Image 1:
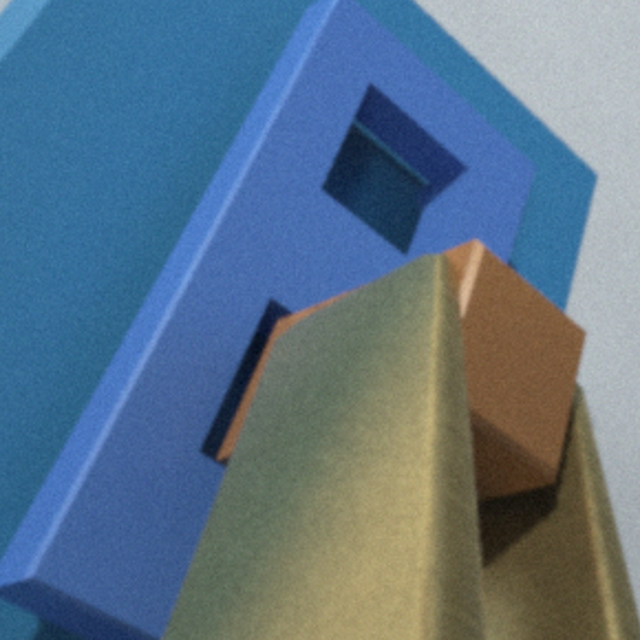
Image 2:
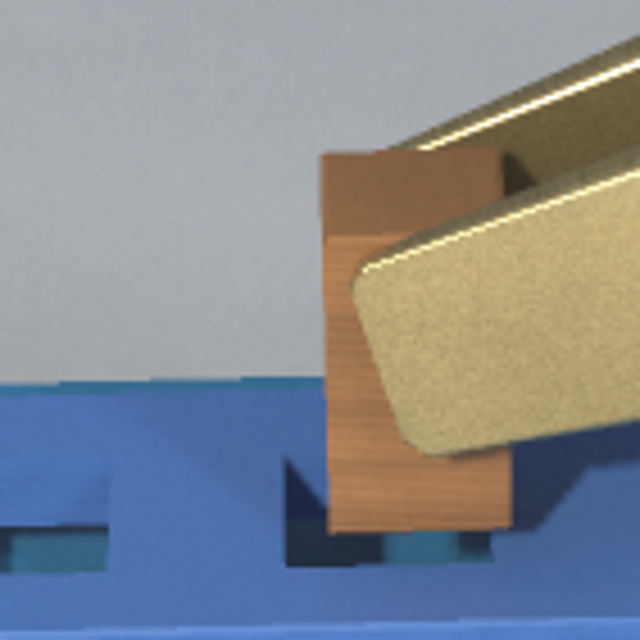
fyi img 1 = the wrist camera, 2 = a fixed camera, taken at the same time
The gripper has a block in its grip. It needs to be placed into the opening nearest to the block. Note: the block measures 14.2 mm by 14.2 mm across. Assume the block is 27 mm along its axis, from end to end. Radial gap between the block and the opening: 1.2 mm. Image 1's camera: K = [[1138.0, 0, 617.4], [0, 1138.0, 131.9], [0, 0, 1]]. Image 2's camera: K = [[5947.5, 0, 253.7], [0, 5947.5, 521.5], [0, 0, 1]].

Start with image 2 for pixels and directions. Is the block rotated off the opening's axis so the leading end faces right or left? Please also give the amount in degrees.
0°
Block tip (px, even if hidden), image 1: x=304, y=427
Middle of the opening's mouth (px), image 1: x=305, y=415
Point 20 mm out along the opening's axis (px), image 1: x=450, y=364
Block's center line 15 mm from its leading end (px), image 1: x=416, y=391
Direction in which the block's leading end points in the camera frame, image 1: [-0.77, 0.34, 0.53]
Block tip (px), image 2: x=417, y=487
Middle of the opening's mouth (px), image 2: x=387, y=507
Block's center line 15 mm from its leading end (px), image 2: x=414, y=325
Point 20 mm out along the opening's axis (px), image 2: x=383, y=293
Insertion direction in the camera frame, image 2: [0.03, 0.83, 0.55]
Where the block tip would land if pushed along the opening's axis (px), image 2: x=417, y=513
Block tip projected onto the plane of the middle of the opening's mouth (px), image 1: x=288, y=432
